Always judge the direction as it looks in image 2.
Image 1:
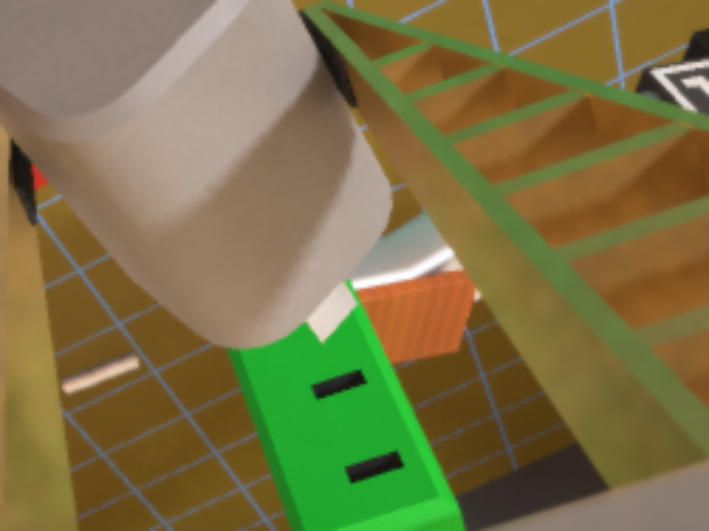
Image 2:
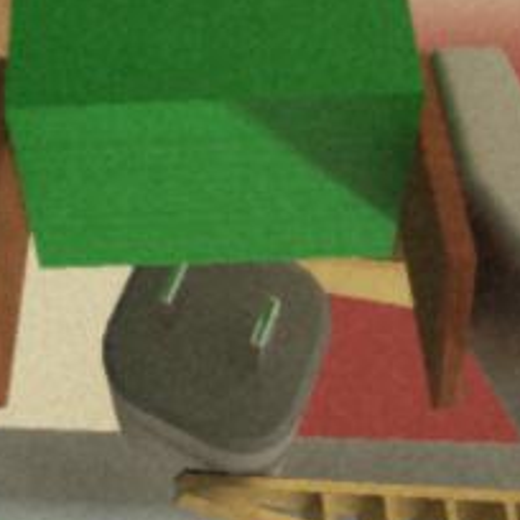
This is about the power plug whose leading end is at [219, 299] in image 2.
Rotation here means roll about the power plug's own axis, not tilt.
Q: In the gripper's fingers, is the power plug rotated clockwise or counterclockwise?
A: clockwise
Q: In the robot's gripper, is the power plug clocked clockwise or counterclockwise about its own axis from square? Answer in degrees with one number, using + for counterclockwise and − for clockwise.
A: -27
